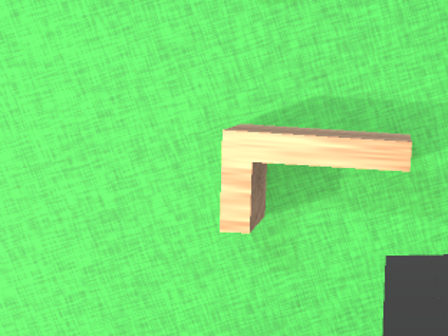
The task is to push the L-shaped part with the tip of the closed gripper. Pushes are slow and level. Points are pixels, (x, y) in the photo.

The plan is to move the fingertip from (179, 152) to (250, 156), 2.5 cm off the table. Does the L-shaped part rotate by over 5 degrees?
No.
